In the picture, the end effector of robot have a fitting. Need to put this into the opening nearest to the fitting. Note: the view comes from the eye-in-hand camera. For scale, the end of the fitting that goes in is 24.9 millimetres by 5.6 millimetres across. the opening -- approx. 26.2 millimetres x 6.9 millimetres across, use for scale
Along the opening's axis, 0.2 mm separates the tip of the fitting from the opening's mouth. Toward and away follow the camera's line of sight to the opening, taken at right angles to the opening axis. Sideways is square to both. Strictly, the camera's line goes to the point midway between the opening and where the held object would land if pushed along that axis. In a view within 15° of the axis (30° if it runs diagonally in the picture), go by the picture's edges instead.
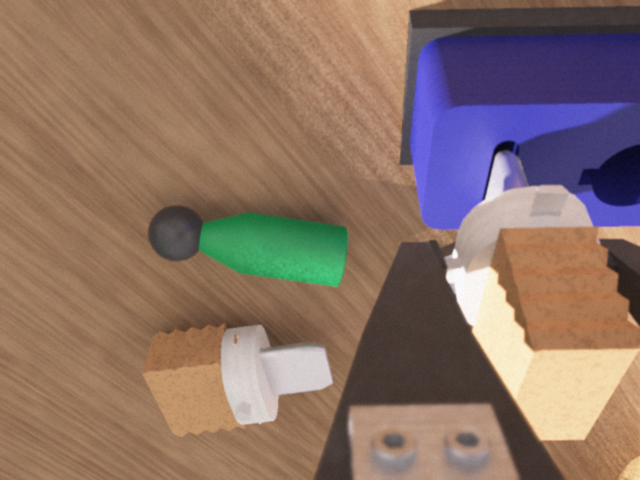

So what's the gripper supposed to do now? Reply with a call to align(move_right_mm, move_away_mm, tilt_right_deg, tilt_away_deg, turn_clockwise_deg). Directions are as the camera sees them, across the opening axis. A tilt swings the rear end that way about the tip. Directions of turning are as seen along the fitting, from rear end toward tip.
align(0.3, 0.1, 0, 0, 0)

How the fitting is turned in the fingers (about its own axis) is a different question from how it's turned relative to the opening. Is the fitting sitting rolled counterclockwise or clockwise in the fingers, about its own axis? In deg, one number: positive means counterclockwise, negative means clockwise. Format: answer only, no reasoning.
0

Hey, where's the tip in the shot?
x=498, y=179

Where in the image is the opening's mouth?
x=499, y=178

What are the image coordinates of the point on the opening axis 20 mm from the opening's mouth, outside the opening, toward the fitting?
x=514, y=231

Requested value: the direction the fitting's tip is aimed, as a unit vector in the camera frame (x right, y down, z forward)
[-0.01, -0.73, 0.68]

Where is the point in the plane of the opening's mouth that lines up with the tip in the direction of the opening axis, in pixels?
x=498, y=178
